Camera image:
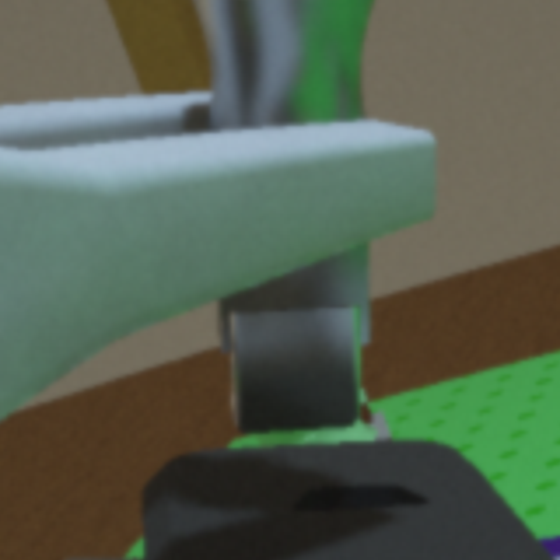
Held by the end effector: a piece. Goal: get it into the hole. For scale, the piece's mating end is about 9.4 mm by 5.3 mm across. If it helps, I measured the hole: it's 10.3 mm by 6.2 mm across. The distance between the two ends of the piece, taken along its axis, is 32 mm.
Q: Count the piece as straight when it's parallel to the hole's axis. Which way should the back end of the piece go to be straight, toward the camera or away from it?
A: Away from the camera, by 8°.
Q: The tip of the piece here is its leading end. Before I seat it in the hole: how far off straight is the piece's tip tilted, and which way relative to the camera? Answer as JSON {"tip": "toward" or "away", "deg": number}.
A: {"tip": "away", "deg": 8}
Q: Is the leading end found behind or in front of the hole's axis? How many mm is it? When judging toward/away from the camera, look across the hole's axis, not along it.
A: 0.3 mm in front
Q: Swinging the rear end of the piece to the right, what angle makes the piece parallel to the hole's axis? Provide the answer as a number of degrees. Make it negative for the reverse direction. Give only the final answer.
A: 0
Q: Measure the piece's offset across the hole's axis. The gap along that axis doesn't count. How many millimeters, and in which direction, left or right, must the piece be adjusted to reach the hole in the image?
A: 4.6 mm, right
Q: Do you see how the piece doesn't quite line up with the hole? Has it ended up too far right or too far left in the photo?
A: It's ended up too far left.
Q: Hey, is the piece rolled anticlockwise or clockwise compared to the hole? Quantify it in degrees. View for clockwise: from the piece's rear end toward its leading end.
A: 1° anticlockwise
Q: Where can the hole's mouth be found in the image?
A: (357, 496)
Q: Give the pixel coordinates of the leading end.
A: (294, 419)
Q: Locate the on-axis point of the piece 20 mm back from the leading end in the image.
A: (288, 154)
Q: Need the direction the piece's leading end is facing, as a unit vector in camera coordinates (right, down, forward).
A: [0.01, 0.88, 0.48]
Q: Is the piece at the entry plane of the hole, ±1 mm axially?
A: No
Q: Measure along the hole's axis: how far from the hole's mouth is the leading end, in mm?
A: 6.2 mm
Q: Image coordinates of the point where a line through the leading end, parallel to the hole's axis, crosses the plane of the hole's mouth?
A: (296, 499)
